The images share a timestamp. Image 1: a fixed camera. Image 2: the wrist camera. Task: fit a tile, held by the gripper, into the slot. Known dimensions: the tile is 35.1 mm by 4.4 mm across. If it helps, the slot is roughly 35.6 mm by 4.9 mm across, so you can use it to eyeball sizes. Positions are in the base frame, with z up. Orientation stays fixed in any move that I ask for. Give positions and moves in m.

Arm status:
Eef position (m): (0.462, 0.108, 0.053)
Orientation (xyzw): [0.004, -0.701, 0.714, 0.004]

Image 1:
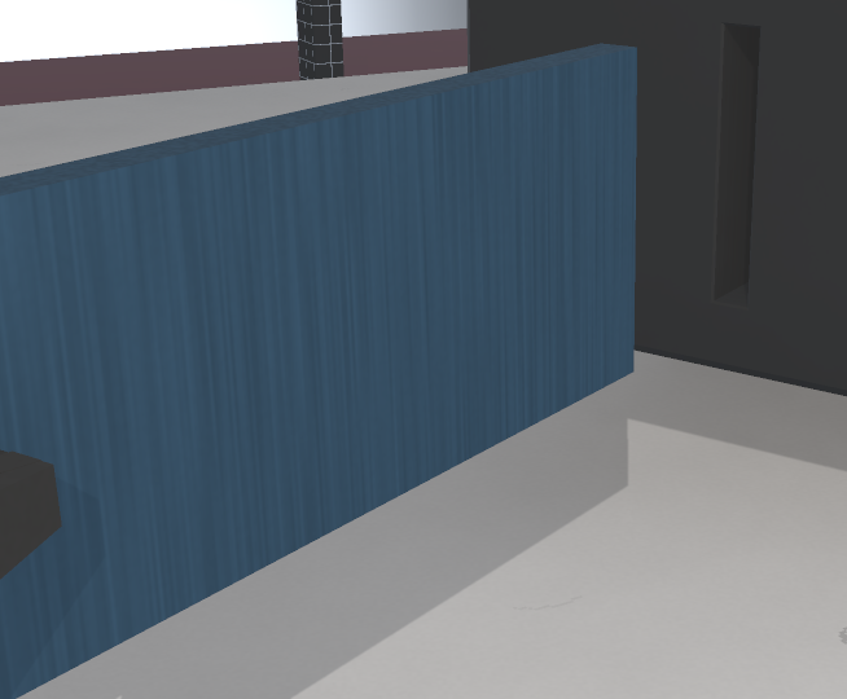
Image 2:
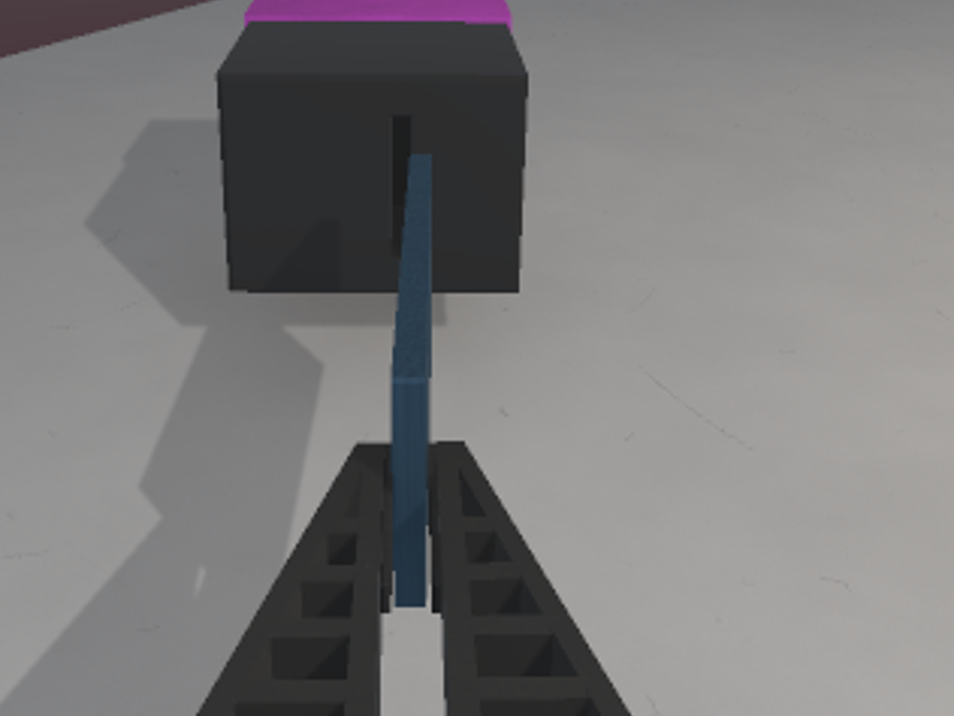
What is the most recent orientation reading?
[0.004, -0.701, 0.714, 0.004]
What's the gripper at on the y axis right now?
0.108
